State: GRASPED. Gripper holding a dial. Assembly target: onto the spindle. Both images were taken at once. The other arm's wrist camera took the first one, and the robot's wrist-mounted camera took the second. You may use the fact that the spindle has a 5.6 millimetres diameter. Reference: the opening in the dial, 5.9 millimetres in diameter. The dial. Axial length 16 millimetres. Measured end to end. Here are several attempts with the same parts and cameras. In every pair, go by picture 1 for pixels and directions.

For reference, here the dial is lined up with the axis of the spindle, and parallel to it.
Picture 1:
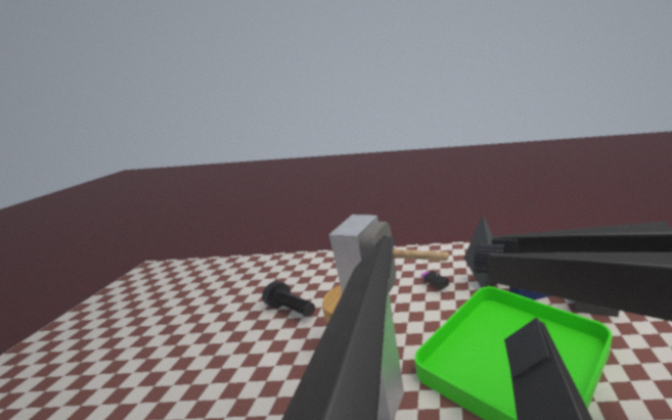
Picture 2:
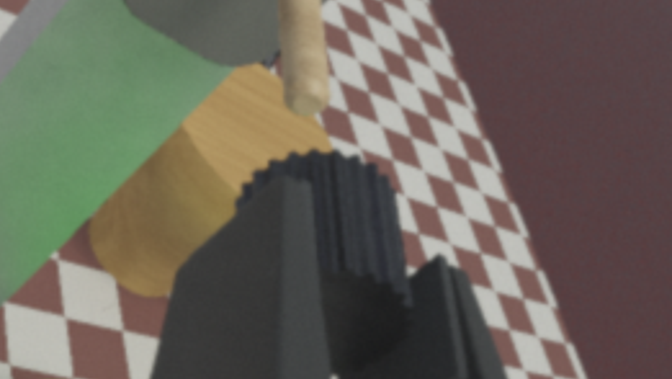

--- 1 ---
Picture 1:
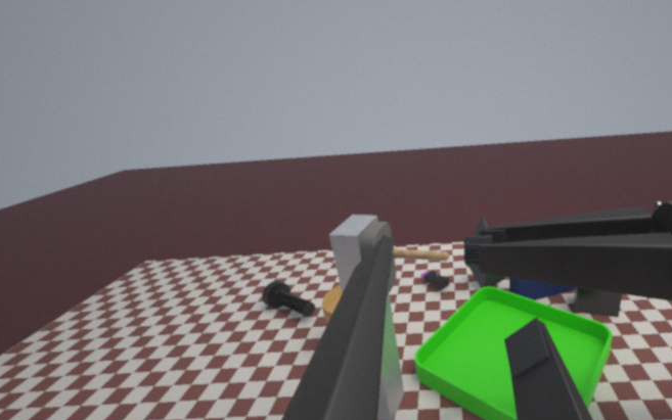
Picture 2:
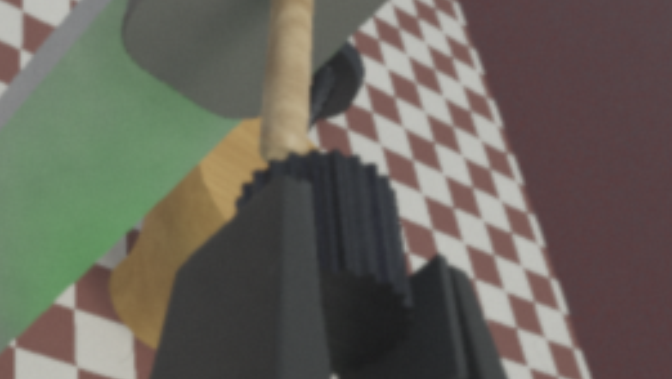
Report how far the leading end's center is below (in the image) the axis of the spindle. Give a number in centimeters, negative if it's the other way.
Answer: -0.44
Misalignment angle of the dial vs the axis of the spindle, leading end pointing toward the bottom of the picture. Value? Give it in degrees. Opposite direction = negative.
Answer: +3
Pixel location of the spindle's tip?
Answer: x=448, y=256

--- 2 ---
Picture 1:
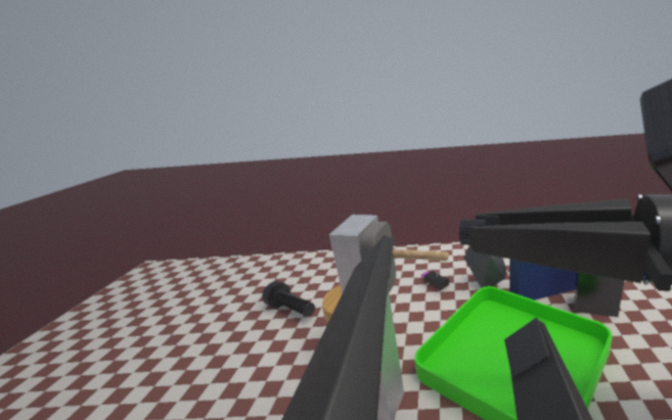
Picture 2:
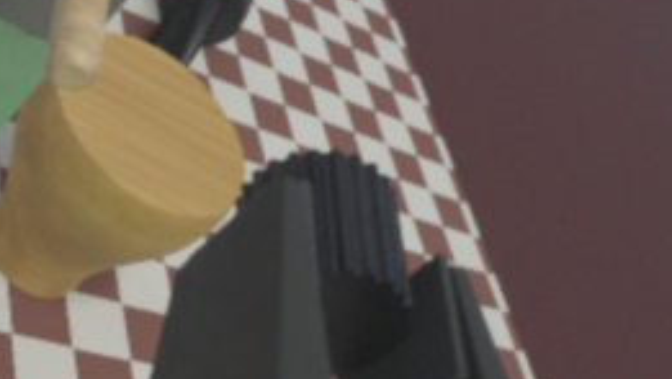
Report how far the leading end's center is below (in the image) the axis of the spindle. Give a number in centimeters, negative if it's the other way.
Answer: -1.61
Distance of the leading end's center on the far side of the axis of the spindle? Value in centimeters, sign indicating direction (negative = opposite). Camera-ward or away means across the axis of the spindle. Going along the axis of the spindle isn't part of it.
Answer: +2.50
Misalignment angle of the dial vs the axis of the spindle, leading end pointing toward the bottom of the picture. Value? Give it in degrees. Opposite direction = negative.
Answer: 0
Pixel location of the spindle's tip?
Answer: x=448, y=256

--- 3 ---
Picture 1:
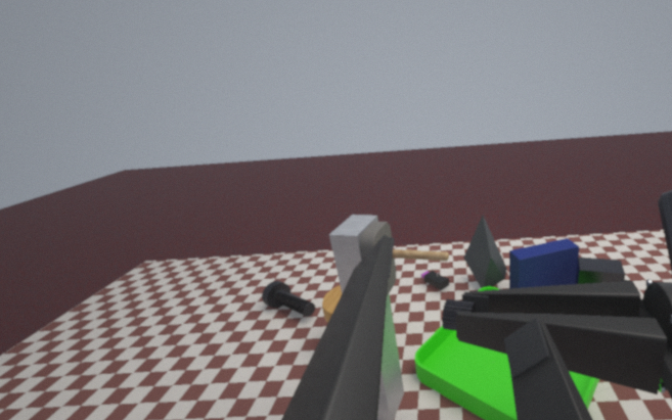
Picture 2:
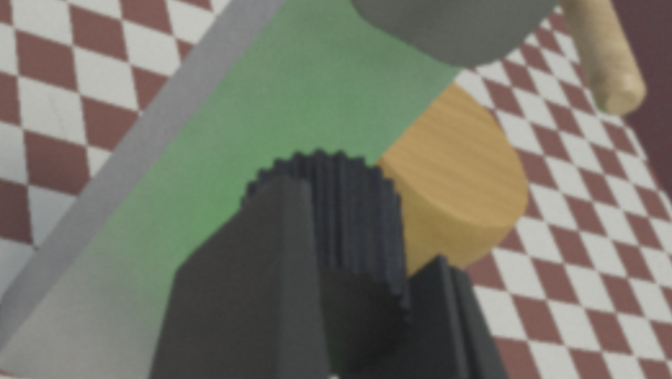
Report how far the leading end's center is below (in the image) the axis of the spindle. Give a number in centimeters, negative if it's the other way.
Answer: +3.37
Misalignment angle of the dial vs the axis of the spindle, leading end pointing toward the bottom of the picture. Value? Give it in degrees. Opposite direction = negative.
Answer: -2
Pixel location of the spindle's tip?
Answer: x=448, y=256

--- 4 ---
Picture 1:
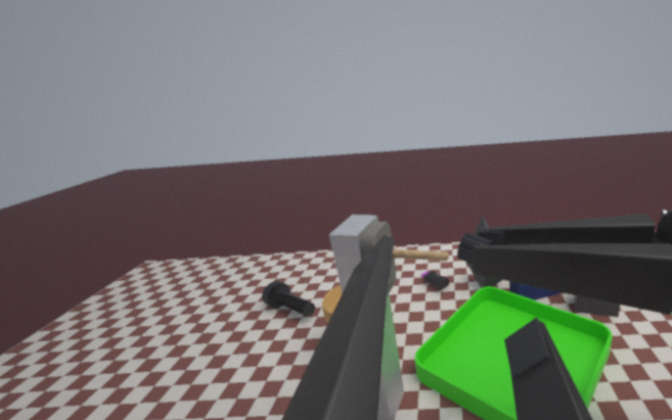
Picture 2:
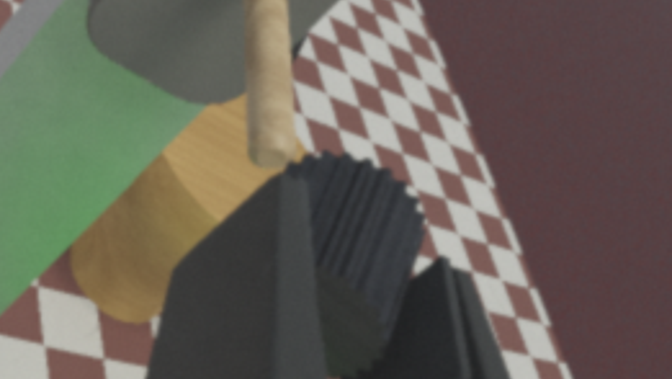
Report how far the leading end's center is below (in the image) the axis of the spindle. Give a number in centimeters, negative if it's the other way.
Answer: -0.70
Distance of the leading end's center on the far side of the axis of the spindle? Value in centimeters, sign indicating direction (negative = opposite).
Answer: +0.33
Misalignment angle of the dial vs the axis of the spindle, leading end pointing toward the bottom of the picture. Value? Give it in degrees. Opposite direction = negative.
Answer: -17
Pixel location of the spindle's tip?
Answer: x=448, y=256

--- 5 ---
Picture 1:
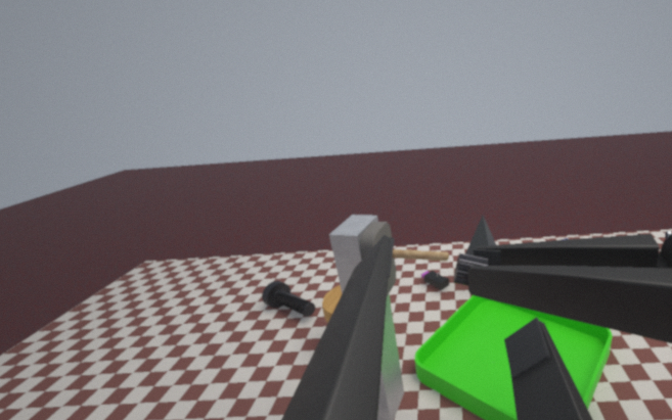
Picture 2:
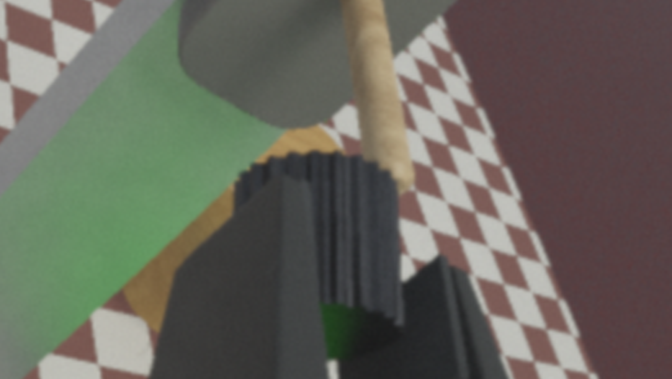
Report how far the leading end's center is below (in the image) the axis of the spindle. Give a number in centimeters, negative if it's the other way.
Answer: +0.62
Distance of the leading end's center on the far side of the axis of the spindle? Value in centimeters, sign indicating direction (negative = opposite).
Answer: -1.00
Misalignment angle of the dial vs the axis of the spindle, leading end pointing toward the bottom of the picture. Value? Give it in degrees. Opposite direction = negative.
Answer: -9
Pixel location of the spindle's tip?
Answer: x=448, y=256
